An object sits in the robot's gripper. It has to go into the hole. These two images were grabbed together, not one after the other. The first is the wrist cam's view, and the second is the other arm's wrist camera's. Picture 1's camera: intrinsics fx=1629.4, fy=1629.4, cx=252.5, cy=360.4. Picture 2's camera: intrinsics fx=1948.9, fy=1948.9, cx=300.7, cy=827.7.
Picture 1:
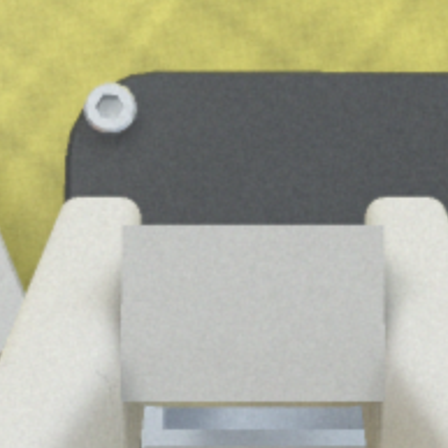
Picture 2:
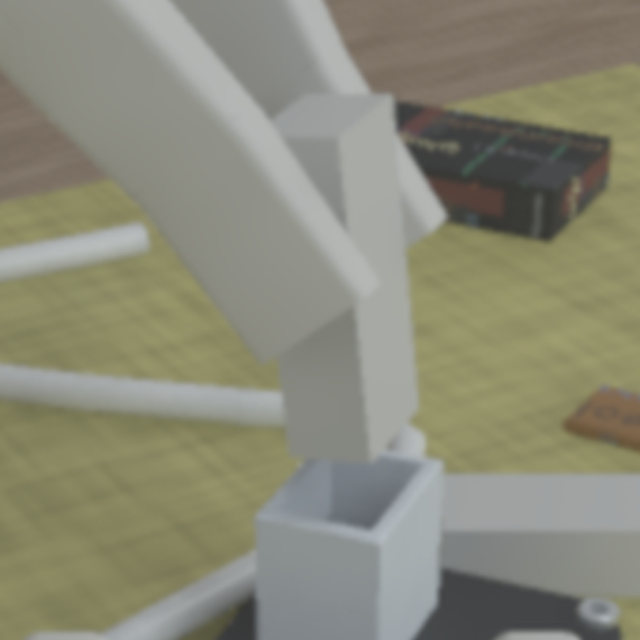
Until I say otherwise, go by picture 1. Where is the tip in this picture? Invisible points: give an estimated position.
[252, 343]
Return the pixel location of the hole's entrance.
[266, 356]
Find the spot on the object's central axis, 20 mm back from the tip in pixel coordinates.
[252, 332]
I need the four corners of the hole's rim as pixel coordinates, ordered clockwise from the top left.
[163, 283], [367, 284], [369, 429], [162, 429]
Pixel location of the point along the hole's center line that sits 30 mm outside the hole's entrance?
[276, 298]
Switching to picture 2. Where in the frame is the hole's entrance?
[350, 486]
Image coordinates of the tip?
[354, 432]
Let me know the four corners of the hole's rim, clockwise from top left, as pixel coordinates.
[331, 444], [424, 463], [372, 531], [274, 510]
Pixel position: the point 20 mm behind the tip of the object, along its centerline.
[340, 297]
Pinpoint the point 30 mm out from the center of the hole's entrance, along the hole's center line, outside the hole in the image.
[352, 291]
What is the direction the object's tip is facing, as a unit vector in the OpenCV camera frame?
[0.11, 0.81, 0.58]
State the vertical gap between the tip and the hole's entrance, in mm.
8
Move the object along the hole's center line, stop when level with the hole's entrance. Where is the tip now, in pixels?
[354, 481]
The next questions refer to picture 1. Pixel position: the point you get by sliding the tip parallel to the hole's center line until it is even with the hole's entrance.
[251, 356]
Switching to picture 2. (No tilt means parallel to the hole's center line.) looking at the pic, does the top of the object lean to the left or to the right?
left
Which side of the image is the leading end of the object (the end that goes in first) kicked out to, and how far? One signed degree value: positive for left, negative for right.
-6°
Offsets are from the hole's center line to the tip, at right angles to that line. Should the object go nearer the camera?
Yes
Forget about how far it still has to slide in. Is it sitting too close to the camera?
No
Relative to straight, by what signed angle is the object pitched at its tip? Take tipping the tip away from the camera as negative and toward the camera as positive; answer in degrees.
+4°
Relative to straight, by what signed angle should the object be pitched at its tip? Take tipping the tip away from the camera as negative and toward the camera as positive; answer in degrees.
-4°
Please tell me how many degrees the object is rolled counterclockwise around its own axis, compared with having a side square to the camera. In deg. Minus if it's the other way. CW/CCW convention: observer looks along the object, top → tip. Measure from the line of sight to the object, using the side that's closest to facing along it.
-25
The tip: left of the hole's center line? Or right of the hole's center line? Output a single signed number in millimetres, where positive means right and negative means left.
1
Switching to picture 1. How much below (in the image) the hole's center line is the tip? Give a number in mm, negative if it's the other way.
0
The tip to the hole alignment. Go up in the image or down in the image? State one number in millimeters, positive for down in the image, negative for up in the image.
0
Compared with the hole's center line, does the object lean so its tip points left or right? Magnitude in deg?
1° right
